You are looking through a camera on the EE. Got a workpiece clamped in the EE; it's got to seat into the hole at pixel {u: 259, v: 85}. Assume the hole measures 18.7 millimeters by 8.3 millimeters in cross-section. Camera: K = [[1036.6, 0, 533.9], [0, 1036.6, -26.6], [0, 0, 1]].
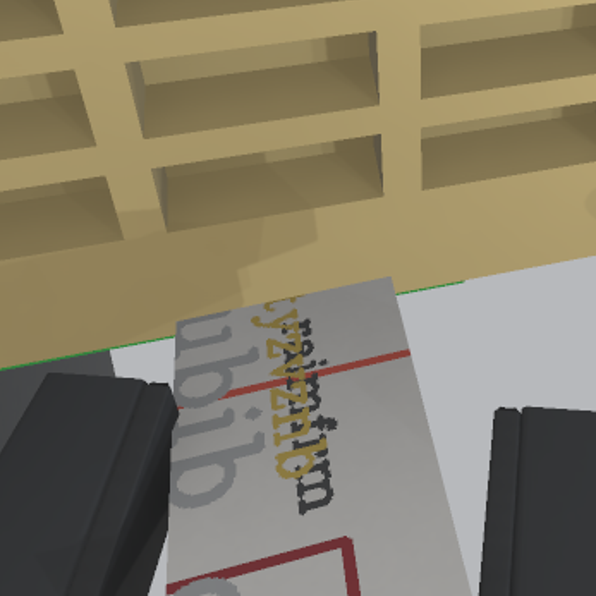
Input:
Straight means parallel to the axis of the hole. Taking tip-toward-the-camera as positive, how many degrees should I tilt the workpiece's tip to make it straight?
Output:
16 degrees
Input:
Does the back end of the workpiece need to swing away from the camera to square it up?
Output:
Yes
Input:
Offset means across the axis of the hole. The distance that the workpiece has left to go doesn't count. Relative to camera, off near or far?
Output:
Far
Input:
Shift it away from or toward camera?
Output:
Toward
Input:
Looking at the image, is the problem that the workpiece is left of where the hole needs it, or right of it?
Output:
It's right of it.
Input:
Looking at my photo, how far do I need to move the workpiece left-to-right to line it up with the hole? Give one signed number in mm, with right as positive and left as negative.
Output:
-0.7 mm
